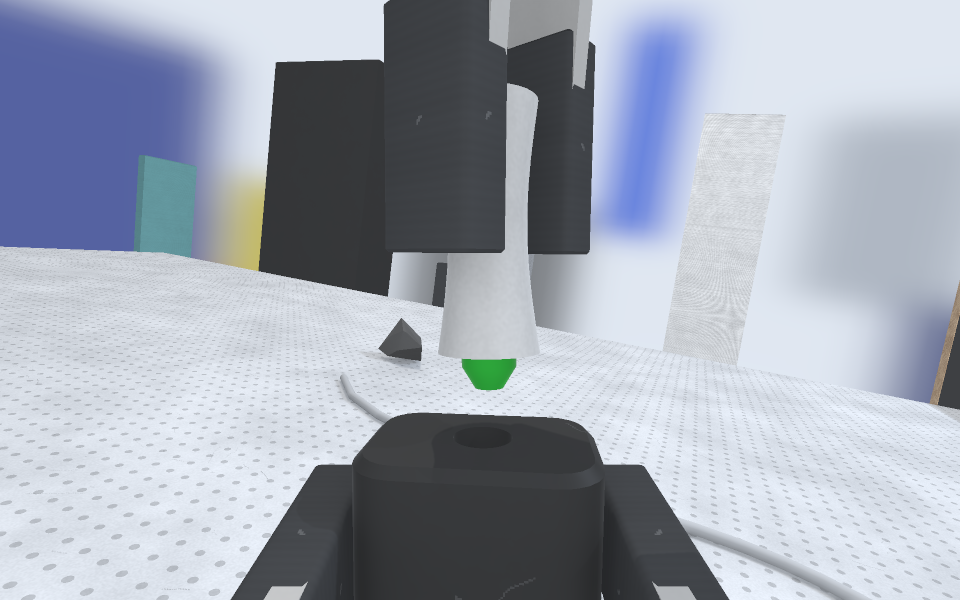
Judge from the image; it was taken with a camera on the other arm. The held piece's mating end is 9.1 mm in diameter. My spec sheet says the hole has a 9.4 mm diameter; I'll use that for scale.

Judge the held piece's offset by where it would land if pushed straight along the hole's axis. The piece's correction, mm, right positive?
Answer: -1 mm

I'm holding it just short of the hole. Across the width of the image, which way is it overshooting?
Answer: To the right.

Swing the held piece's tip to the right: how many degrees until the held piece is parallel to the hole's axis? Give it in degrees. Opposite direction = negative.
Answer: -1

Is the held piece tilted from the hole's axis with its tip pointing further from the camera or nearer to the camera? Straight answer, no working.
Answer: nearer

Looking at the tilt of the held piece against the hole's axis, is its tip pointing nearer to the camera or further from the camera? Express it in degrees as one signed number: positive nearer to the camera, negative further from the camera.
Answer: 3

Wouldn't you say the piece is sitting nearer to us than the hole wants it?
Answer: No

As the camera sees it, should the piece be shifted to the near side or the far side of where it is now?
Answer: the near side
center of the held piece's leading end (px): [489, 387]
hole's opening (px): [482, 436]
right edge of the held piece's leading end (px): [503, 387]
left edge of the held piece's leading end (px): [474, 387]
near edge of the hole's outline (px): [482, 448]
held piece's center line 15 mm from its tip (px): [488, 297]
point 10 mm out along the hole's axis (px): [483, 374]
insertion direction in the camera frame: [-0.01, 1.00, 0.09]
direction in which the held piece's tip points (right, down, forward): [0.01, 1.00, 0.03]
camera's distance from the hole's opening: 8.2 cm
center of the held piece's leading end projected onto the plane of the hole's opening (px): [488, 426]
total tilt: 4°
